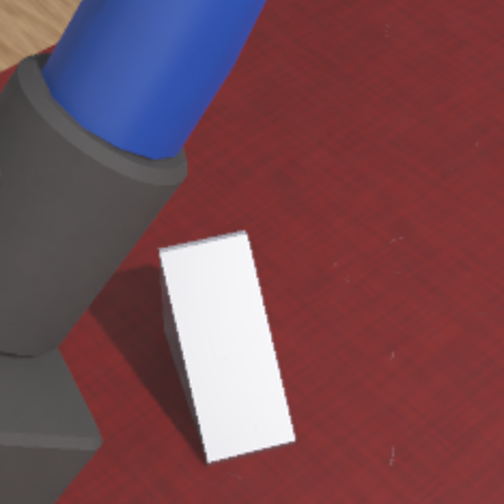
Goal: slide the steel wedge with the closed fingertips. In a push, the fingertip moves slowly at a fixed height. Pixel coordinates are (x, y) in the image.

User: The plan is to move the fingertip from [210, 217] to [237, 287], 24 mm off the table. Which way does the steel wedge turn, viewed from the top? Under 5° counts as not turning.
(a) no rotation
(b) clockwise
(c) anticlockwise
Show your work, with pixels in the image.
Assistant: In the image, it goes mostly down.
The center of mass is at [219, 339]. Projected to the push's height, it's at [219, 327].
The push's line passes right of the center of mass.
Pushing down, right of the center of mass, turns it clockwise.
Answer: b
